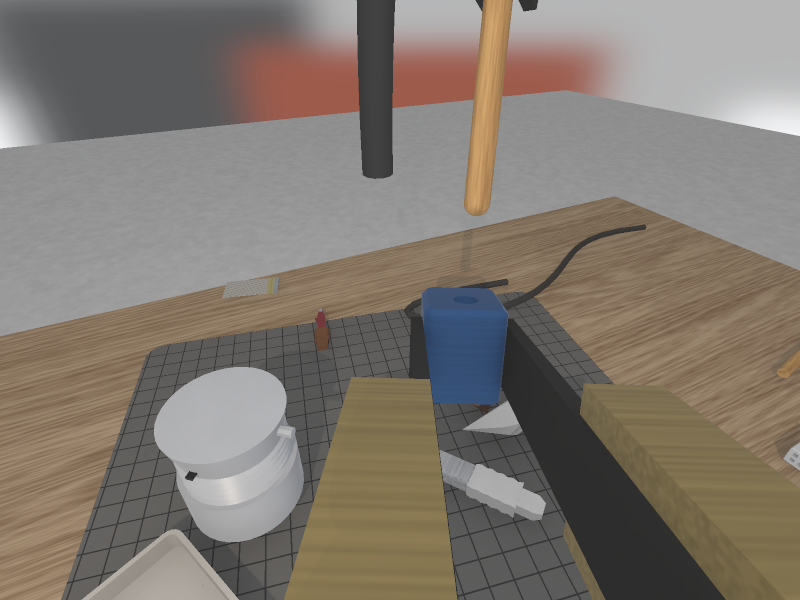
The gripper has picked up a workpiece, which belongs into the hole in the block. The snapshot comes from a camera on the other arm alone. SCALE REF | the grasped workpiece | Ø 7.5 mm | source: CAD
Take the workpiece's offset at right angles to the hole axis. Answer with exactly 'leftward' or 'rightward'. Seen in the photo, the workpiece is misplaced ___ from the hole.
rightward
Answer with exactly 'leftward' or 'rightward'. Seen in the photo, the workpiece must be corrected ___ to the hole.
leftward
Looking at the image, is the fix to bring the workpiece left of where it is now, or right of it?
The fix is to bring it left.
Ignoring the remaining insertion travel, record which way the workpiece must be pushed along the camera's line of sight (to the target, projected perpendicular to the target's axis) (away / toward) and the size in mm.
Toward, 2 mm
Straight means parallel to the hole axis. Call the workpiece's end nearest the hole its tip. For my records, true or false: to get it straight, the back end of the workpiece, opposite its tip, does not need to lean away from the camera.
True
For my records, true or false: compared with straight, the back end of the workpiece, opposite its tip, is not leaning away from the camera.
False
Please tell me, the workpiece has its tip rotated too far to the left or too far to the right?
Too far to the left.
